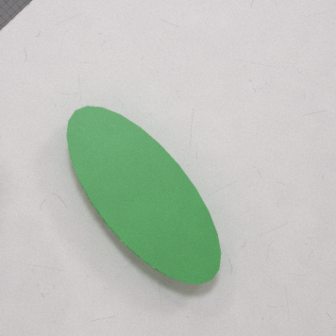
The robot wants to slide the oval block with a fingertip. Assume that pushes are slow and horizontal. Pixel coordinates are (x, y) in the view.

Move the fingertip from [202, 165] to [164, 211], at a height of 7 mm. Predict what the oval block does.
It slides, and turns clockwise by about 30° (seen from above).
